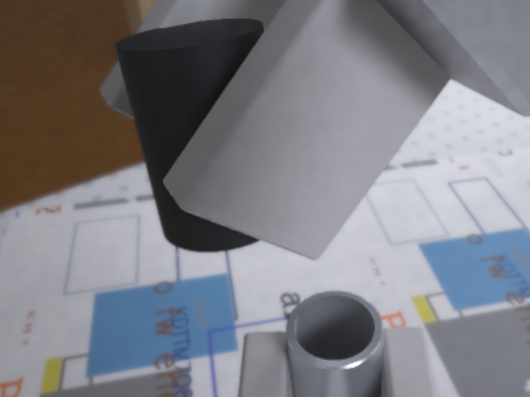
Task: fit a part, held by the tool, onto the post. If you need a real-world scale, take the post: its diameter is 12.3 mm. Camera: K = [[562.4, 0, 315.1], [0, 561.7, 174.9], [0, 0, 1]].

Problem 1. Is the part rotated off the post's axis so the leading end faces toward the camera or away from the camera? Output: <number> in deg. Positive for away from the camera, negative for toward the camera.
-12
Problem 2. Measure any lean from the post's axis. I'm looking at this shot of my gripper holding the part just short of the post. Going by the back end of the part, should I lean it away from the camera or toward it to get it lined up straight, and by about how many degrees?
Toward the camera, 12°
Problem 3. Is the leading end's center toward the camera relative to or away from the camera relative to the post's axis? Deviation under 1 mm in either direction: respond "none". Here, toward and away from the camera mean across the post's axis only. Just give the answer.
Away
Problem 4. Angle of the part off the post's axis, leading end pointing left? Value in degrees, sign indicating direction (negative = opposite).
-2
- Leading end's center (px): [227, 219]
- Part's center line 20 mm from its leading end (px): [196, 67]
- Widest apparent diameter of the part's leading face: 129 px
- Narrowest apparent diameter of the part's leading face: 59 px
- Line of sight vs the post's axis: 39°
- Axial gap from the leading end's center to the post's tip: 10 mm
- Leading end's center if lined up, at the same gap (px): [332, 270]
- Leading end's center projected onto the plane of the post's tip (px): [236, 272]
